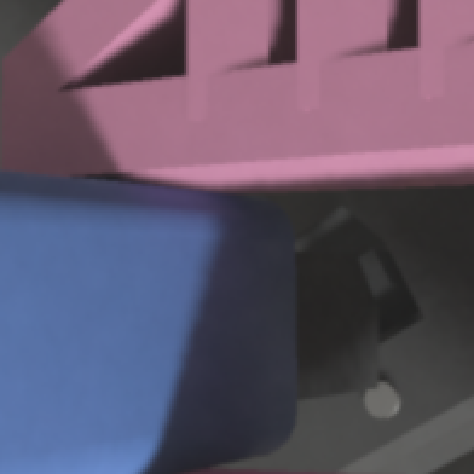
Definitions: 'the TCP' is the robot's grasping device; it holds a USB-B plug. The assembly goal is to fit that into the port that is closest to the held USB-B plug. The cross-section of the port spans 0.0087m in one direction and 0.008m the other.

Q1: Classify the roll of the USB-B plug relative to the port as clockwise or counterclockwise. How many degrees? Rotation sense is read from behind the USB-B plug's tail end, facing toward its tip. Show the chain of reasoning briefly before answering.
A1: Across its tip, its midline runs from [312, 254] to [313, 386]
Matched to the port, that would run from [284, 263] to [342, 379]
So it's rolled about 29° clockwise
=> 29 degrees clockwise
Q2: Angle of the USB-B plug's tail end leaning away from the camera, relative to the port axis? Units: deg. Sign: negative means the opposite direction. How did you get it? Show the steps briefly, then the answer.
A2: Tip at [313, 320]
20 mm back along its center line: [113, 331]
If it were straight, that would be at [102, 326]
The difference has a component of 10.3 px closer to the camera
At about 18.64 px/mm, that's 10.3 / 18.64 = 0.6 mm
Its tail end leans asin(0.6 / 20) = 2° that way, so its tip points farther from the camera
=> -2
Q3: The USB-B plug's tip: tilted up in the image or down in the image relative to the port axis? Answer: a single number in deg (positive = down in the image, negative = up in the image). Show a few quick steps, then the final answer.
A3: Tip at [313, 320]
20 mm back along its center line: [113, 331]
If it were straight, that would be at [102, 326]
The difference has a component of 5.0 px down in the image
At about 22.77 px/mm, that's 5.0 / 22.77 = 0.2 mm
Its tail end leans asin(0.2 / 20) = 1° that way, so its tip points up in the image
=> -1
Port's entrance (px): [330, 293]
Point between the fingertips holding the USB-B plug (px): [65, 331]
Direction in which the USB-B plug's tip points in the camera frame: [0.50, -0.03, 0.86]
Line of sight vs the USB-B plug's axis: 26 degrees
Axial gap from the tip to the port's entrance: 2.9 mm
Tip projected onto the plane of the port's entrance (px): [336, 320]
